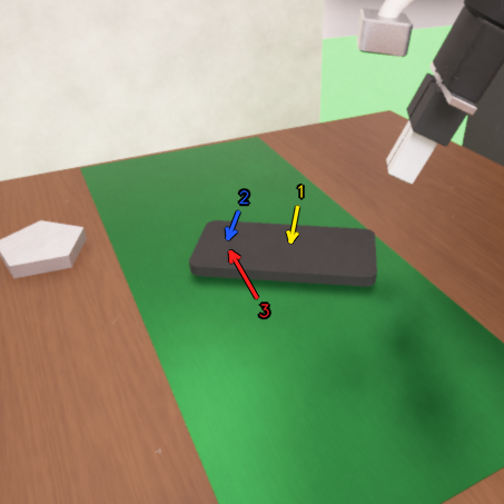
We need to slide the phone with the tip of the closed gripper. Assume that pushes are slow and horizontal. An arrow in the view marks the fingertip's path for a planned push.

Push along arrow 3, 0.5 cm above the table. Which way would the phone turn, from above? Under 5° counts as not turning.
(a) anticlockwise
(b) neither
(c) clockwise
c
